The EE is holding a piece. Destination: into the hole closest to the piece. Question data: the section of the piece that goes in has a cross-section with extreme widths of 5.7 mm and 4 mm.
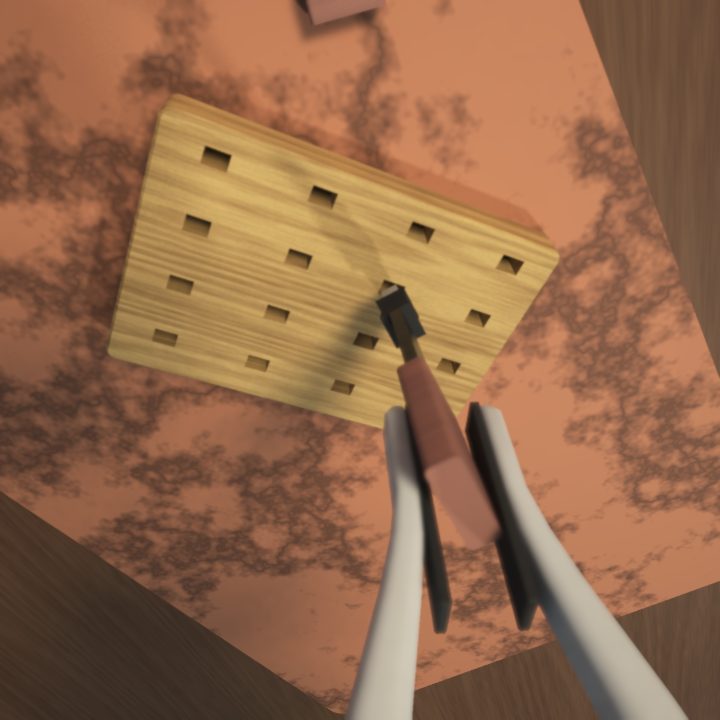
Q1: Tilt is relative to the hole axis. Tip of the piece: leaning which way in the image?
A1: Left
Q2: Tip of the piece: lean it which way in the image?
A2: Right
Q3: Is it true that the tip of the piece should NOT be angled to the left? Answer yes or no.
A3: yes
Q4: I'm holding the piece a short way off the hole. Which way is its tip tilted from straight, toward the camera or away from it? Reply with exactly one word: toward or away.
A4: away
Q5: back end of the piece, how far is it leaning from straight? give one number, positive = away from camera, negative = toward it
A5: -12°
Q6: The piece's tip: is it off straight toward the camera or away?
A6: Away, by 12°.
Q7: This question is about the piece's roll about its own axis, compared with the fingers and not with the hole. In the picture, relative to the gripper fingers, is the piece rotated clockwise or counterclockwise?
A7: It's rotated counterclockwise.
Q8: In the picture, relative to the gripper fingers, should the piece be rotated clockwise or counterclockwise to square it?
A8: It should be rotated clockwise.
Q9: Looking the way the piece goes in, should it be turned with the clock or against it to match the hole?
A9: Against it
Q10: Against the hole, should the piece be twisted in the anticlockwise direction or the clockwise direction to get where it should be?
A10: anticlockwise
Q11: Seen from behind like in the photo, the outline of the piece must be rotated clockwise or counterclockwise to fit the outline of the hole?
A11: counterclockwise
